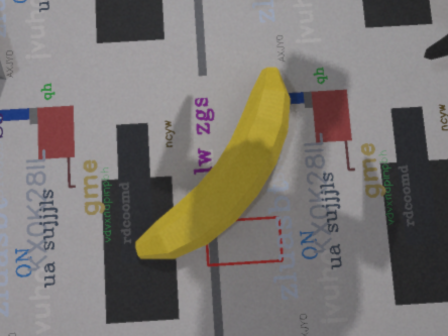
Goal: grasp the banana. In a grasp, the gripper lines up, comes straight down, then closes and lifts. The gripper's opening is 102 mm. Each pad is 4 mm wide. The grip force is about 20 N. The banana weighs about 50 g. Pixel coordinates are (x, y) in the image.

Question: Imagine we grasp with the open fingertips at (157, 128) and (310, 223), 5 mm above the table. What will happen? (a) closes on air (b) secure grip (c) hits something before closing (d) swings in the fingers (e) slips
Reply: b
